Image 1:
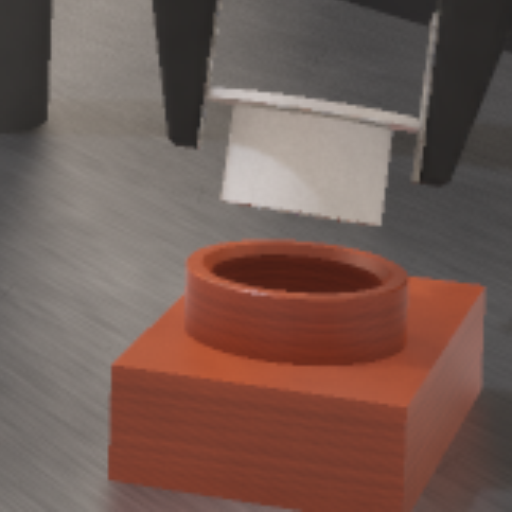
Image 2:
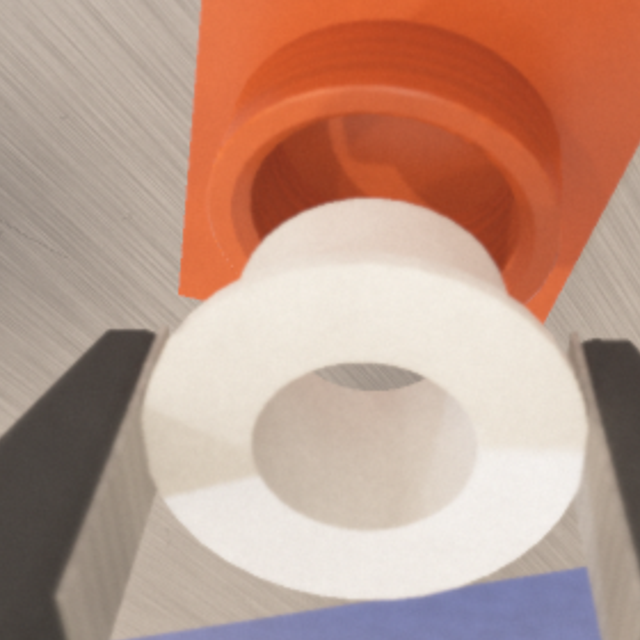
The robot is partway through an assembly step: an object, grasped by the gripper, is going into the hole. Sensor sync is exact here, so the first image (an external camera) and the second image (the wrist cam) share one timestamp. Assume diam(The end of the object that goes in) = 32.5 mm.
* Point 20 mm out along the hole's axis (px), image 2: (359, 359)

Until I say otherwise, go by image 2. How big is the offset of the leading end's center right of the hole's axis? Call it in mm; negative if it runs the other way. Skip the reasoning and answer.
1
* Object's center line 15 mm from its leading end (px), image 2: (367, 401)

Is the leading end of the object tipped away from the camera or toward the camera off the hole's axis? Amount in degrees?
15° away

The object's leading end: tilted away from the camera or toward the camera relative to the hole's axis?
Away
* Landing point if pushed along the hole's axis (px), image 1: (298, 270)
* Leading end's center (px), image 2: (372, 318)

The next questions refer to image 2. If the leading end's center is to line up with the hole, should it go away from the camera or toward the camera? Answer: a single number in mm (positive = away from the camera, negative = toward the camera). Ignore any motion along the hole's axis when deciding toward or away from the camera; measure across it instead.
-2
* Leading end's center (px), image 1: (300, 213)
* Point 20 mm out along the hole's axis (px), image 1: (300, 173)
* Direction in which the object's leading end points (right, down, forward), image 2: [0.02, -0.50, 0.86]
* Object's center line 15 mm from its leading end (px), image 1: (309, 140)
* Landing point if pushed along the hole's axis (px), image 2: (384, 246)
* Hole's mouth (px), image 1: (296, 267)
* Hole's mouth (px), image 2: (381, 233)

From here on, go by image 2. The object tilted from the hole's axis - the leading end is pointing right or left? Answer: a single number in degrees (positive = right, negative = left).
-4

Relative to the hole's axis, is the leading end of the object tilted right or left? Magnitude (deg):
4° left

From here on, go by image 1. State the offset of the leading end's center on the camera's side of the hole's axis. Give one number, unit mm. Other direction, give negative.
2

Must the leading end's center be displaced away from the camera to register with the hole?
Yes
